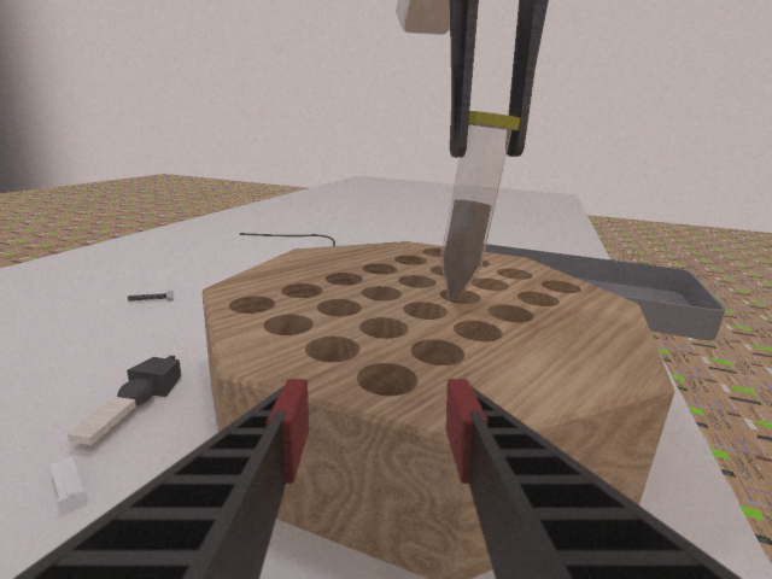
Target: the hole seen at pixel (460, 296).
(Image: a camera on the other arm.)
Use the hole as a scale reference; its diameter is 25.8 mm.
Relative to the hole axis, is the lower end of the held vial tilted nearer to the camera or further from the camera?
nearer

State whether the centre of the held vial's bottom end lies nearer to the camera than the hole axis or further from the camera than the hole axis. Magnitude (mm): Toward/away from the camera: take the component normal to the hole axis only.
nearer, 15 mm

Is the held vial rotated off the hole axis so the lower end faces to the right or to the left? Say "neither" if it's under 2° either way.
left

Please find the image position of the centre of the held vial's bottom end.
x=453, y=298

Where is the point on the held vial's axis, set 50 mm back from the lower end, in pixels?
x=470, y=216

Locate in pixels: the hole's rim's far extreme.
x=460, y=289

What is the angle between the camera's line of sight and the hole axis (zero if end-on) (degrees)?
69.4°

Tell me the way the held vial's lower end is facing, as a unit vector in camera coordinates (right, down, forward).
[-0.14, 0.94, 0.32]

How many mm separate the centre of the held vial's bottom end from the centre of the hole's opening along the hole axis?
3 mm
